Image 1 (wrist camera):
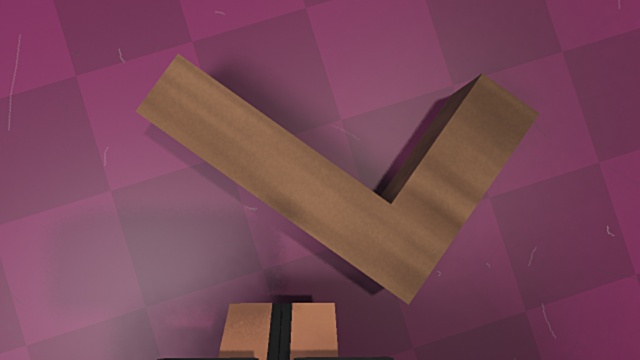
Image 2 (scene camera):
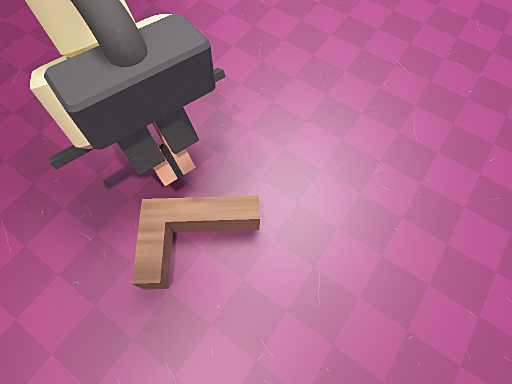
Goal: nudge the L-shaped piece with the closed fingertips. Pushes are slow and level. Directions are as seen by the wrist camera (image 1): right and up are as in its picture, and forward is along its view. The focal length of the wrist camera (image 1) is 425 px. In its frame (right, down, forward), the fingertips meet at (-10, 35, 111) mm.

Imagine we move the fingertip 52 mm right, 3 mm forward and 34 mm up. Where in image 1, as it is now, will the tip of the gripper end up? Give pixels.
(478, 185)

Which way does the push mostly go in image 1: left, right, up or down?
right

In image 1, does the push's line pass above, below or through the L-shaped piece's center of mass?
Below it

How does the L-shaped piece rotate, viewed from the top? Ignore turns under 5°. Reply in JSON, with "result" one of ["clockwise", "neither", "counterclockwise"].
{"result": "counterclockwise"}

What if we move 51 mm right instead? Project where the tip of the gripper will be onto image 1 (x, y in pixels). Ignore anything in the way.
(478, 315)

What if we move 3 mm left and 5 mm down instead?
(269, 336)
